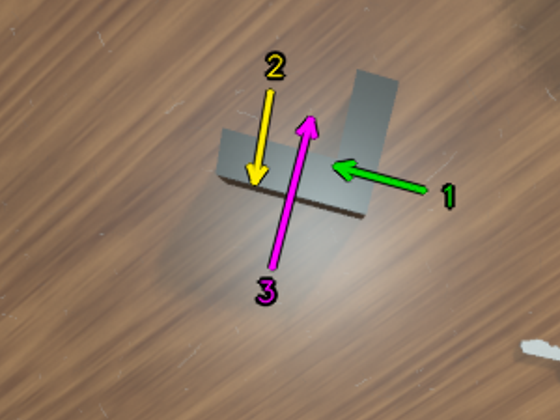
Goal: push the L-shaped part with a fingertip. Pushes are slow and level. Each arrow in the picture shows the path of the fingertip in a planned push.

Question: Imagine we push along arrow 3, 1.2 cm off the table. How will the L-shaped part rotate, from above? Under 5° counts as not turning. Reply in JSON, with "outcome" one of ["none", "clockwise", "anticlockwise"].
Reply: {"outcome": "clockwise"}
